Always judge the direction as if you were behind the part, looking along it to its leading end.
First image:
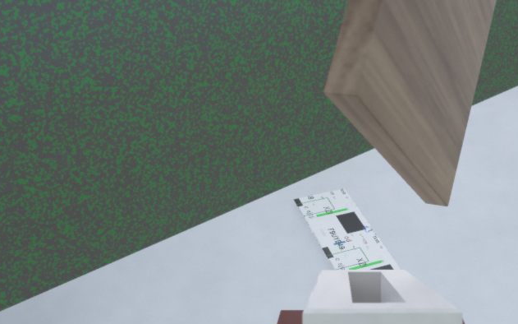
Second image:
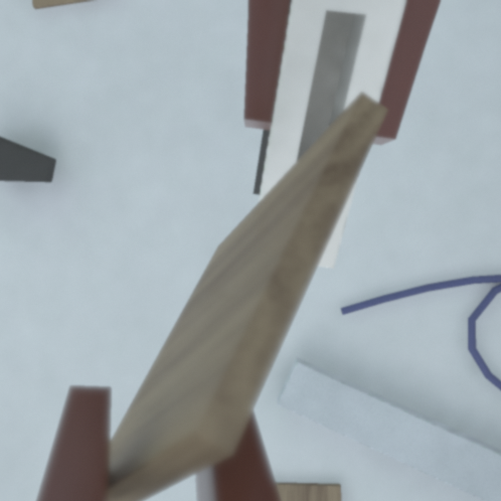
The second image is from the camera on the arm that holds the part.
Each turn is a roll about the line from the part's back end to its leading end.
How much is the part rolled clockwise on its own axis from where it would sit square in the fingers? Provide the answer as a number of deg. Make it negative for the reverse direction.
20
